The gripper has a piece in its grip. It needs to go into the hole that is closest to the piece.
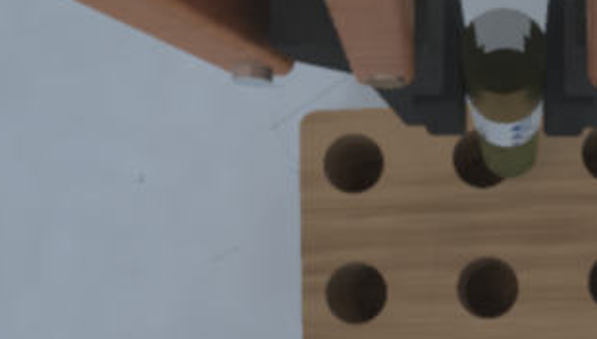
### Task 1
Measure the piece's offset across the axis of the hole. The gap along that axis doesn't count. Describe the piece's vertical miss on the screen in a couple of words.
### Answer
Too far up

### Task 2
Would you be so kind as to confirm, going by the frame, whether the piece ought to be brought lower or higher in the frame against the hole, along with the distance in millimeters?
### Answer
Lower, 2 mm

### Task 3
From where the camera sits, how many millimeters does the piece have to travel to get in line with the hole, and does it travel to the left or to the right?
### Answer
6 mm, to the left
